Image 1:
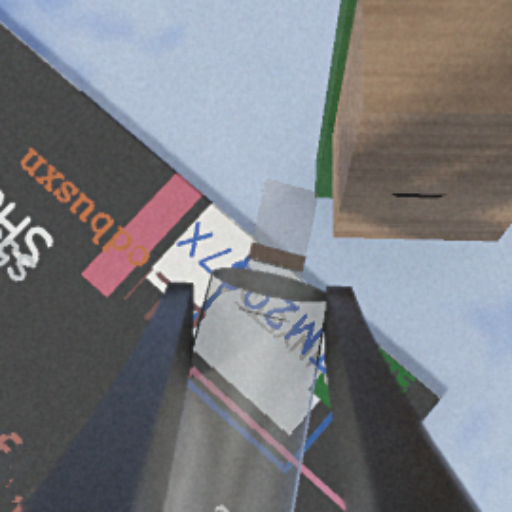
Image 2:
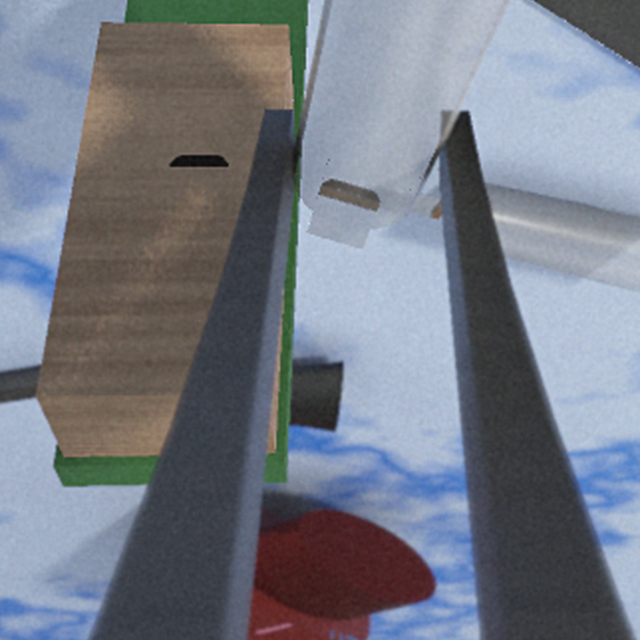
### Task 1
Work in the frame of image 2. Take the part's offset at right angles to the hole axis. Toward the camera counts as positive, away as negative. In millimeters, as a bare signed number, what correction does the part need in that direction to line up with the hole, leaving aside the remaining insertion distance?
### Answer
-12.6
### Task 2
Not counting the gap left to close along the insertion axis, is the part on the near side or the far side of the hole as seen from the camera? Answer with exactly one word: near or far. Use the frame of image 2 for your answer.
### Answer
near
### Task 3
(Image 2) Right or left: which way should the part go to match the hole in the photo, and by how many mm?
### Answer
Left, 12.5 mm
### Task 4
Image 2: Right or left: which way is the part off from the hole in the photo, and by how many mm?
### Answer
Right, 12.5 mm
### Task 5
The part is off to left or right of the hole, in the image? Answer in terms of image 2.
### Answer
Right
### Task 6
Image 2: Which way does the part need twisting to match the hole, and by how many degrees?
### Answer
Counterclockwise, 12.8°
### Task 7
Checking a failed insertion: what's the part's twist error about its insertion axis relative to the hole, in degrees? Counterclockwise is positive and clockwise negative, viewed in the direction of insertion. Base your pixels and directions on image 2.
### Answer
-12.8°
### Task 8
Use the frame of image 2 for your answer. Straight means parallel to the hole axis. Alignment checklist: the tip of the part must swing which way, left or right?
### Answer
right
